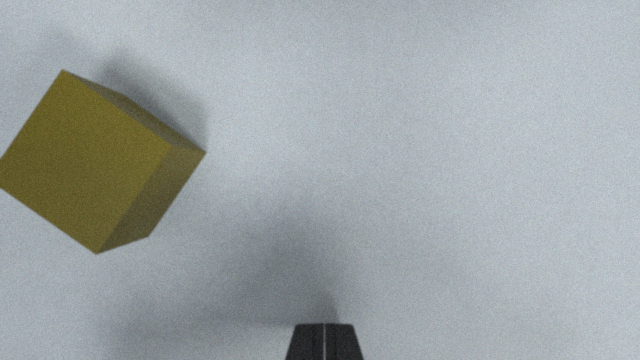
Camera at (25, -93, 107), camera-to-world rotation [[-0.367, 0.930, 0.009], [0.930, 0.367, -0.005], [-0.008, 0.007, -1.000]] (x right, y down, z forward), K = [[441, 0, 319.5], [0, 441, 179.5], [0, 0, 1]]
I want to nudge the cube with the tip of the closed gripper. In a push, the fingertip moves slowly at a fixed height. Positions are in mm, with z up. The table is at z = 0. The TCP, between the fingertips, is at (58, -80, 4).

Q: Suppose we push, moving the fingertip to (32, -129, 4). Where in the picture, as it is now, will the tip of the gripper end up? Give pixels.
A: (172, 151)

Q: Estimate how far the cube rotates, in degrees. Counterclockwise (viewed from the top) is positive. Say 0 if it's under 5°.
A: 17

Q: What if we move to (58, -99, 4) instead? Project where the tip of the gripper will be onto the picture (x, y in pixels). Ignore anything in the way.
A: (251, 300)
